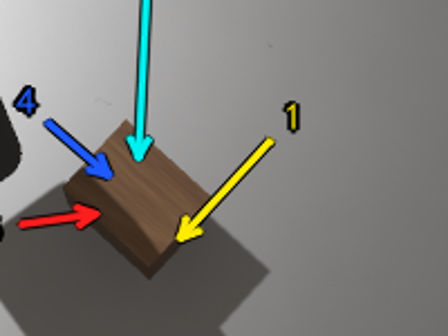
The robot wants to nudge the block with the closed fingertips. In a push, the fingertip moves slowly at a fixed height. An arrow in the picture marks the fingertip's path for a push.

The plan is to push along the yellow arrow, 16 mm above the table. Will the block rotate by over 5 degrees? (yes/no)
yes
